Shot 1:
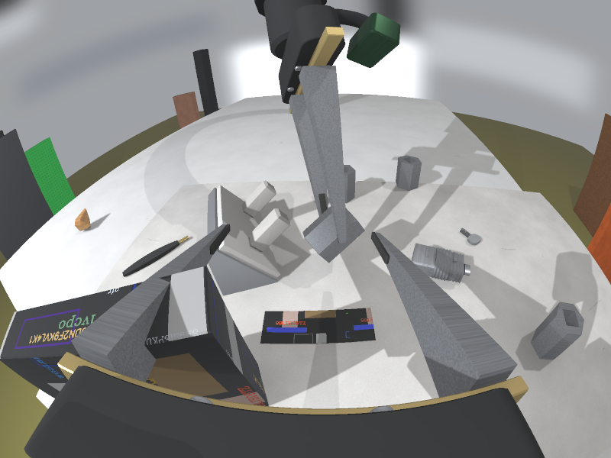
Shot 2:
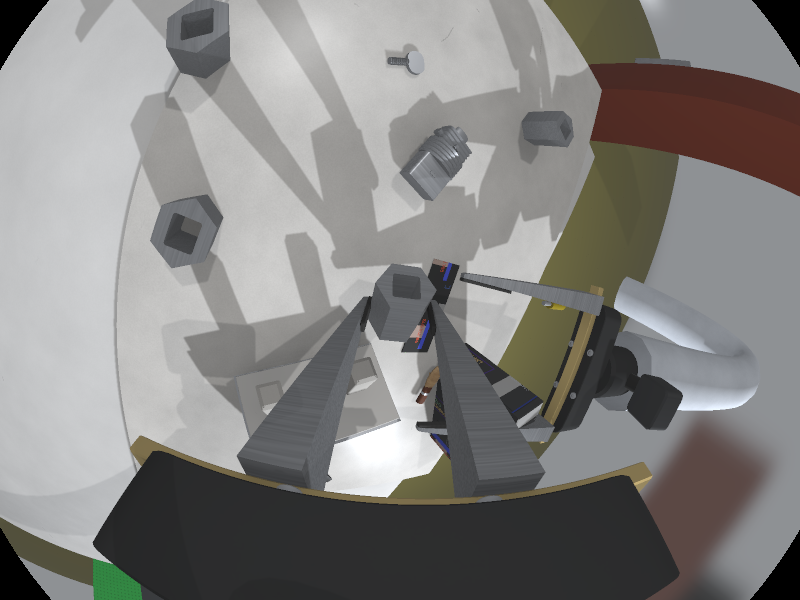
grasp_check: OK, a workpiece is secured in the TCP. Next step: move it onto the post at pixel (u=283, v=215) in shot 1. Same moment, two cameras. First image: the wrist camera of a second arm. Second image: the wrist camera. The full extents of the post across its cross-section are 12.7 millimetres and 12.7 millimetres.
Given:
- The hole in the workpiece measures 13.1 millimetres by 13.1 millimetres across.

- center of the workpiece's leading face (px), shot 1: [315, 247]
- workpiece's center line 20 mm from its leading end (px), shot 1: [336, 227]
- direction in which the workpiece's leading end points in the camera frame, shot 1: [-0.73, 0.67, 0.11]
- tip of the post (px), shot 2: [363, 369]
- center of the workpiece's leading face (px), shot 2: [393, 320]
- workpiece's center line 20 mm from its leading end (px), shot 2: [400, 301]
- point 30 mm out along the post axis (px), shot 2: [379, 351]
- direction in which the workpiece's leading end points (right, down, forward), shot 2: [-0.21, 0.54, 0.81]
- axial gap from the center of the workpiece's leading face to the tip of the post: 1.9 mm
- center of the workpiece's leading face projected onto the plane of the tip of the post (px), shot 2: [392, 322]
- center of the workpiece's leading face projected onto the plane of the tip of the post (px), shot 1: [313, 249]

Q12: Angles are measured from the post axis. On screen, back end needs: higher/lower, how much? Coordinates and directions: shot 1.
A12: Higher, 1.6°

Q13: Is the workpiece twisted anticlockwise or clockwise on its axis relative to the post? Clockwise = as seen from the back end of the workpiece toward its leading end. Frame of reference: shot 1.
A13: clockwise

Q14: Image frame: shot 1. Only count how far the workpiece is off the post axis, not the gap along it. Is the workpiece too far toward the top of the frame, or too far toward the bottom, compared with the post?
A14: Too far toward the bottom

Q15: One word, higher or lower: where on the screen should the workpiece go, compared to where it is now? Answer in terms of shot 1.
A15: higher

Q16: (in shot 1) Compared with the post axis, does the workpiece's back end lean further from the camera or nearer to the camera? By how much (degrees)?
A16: 7.7° further
